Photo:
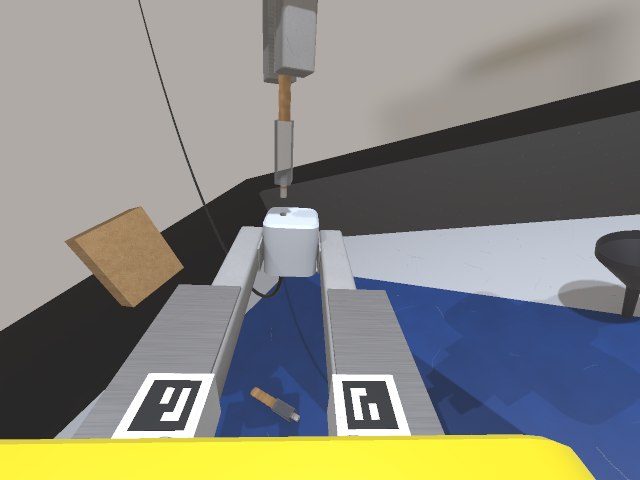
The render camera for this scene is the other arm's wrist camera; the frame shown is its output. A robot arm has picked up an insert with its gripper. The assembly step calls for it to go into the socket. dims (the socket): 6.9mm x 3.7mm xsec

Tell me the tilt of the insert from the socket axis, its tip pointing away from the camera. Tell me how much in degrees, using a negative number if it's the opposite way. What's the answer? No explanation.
3
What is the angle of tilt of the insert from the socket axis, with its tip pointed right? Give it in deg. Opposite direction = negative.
0
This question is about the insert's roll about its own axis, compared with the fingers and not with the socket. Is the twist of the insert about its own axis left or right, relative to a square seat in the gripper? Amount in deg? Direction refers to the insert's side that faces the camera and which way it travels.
Hard to tell from this view: somewhere between 42° left and 2° left. I'd look again from closer, or from another side.
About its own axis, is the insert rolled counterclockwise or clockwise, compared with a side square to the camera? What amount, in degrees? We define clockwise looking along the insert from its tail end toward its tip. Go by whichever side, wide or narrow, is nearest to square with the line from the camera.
Hard to tell from this view: probably between 37° clockwise and 3° counterclockwise. I'd look again from closer, or from another side.
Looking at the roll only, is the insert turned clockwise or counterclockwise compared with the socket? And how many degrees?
Hard to tell from this view: somewhere between 21° clockwise and 19° counterclockwise. A closer look or another angle would help.
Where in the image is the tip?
(283, 196)
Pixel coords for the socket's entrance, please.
(283, 214)
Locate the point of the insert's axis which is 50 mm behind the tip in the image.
(284, 97)
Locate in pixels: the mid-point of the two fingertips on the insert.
(286, 77)
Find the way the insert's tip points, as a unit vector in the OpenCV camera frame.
[-0.07, 0.90, 0.44]
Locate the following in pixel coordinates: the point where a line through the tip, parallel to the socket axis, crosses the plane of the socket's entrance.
(283, 214)
